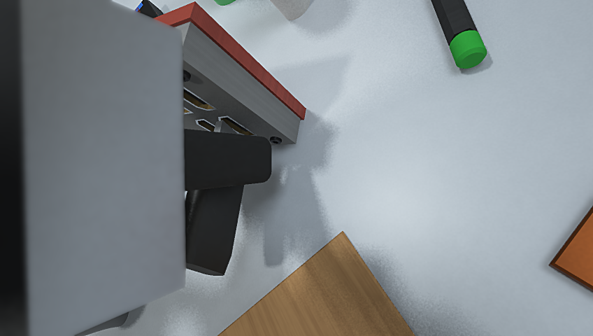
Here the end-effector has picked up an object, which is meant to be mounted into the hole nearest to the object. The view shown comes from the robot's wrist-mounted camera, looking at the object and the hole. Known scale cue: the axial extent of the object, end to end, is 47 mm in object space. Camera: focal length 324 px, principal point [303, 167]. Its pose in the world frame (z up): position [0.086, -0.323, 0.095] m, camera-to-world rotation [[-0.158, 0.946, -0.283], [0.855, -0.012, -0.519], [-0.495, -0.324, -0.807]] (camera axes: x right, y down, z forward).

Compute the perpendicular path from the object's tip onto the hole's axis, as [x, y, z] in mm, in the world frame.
[0.0, 0.0, -2.2]
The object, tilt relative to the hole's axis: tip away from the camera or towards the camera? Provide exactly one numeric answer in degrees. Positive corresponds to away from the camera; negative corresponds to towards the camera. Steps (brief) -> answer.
If it were straight, the object would be seen about 70° from end-on
It's seen about 57° from end-on
Its tail end leans 70 - 57 = 13° towards the camera, so its tip points away from the camera
So: 13
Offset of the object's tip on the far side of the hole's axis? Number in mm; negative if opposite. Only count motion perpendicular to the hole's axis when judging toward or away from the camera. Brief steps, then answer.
Tip at [230, 132], hole at [236, 126]
Gap along the axis ≈ 3.0 mm
Pushed straight in, it lands at [232, 124]
Its miss has a component of 1.5 px towards the camera
Scale that way ≈ 1.02 px/mm
Offset = 1.5 / 1.02 = 1.5 mm
So: -1.5
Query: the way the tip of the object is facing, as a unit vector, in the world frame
[-0.98, -0.17, -0.14]
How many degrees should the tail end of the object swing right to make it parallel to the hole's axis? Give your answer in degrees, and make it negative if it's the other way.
-1
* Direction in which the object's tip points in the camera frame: [0.07, -0.88, 0.48]
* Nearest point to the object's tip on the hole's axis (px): [234, 134]
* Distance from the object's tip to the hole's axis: 2.2 mm
